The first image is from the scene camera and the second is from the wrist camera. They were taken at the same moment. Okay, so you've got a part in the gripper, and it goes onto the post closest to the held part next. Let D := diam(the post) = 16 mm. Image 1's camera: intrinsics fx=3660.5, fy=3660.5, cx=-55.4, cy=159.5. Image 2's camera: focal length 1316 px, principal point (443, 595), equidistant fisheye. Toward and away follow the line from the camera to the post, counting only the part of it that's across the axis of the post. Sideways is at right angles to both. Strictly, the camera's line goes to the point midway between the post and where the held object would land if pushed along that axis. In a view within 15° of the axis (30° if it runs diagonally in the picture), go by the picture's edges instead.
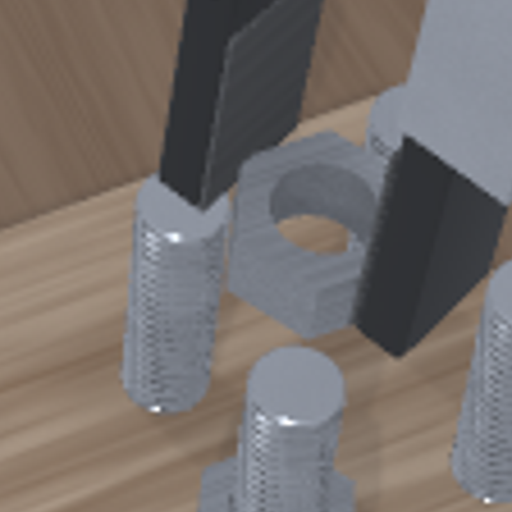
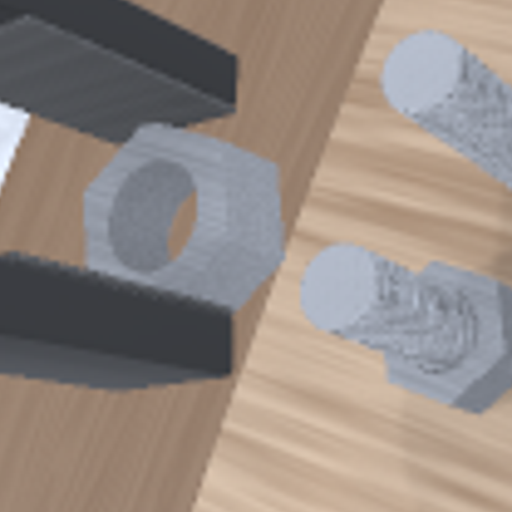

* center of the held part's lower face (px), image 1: (312, 260)
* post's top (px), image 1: (297, 383)
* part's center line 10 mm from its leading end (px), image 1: (321, 222)
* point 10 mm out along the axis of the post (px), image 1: (302, 347)
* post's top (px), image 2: (336, 286)
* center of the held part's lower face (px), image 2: (211, 234)
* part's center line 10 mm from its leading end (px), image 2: (168, 220)
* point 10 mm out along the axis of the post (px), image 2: (303, 272)
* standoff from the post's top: 33 mm
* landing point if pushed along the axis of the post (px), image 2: (332, 285)
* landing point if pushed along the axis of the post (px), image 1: (293, 385)
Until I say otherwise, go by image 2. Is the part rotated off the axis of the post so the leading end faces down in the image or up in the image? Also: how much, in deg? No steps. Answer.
up, 2.6 degrees
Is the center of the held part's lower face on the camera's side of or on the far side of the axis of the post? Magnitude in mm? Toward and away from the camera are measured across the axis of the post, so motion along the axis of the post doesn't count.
far side, 1 mm
